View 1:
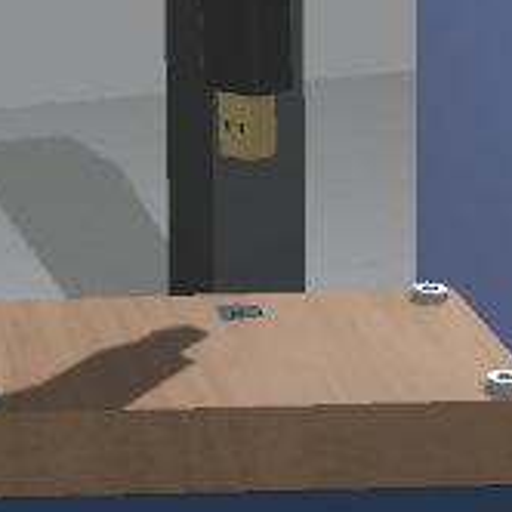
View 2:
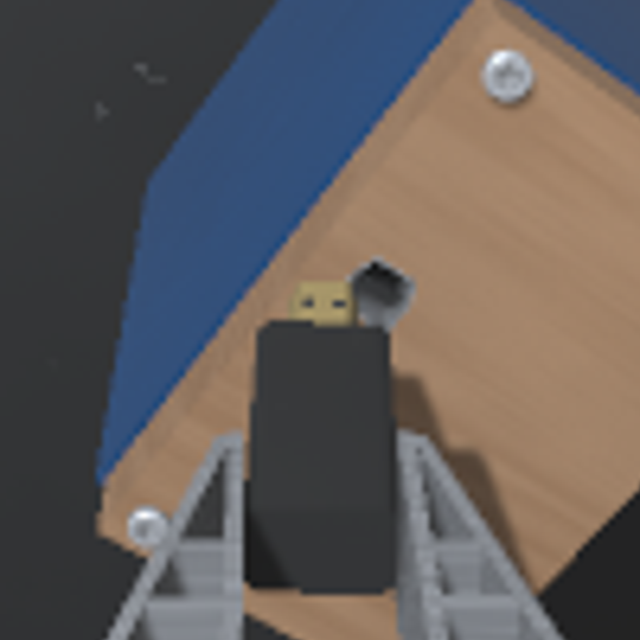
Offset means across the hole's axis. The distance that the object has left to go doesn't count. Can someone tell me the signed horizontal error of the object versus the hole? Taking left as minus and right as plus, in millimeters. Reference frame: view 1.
+2.2 mm
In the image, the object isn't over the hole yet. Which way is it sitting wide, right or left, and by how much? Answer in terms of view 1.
Right, 2.2 mm
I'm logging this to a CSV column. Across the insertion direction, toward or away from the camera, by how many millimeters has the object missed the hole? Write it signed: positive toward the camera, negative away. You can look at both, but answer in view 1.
-13.4
